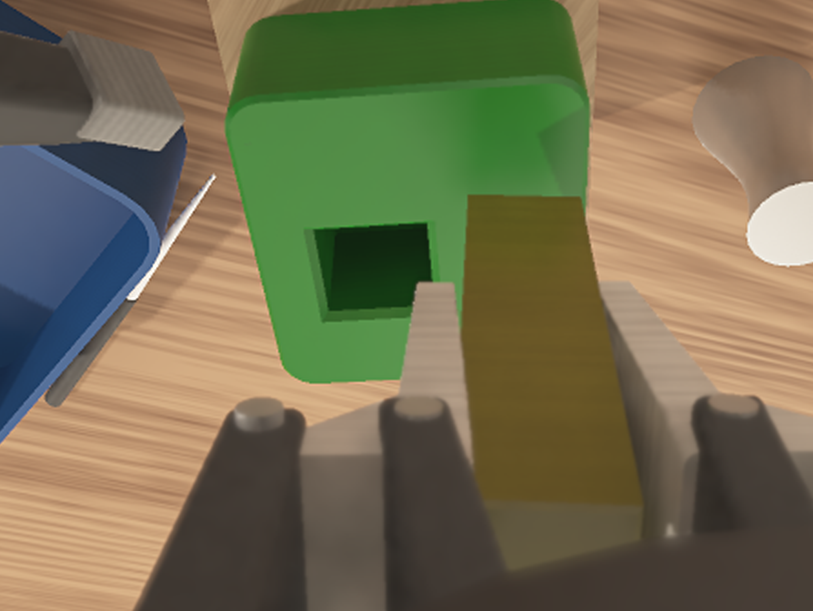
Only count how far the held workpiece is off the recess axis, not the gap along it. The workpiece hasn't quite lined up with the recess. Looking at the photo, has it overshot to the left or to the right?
It has overshot to the right.

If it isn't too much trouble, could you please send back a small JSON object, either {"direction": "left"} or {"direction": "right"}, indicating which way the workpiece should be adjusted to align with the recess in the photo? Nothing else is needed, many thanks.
{"direction": "left"}

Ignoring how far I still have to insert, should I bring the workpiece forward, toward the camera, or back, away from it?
I should bring it back.

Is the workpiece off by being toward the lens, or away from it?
Toward the lens, 16.0 mm.

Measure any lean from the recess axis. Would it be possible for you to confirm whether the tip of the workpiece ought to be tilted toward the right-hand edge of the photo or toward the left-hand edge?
It ought to be tilted toward the left-hand edge.

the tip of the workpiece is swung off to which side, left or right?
right

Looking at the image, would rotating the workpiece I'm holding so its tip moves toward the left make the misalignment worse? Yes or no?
No

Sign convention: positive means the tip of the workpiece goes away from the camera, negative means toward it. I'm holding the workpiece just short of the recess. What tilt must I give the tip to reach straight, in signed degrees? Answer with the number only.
-16

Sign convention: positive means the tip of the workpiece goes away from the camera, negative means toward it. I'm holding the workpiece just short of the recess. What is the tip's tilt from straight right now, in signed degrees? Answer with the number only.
16

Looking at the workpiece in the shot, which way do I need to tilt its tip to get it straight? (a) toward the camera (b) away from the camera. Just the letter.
a

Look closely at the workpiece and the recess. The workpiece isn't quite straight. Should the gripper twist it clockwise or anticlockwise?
anticlockwise

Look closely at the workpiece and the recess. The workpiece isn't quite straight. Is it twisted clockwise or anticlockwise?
clockwise

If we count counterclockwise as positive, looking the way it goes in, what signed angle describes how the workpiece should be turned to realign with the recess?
4°
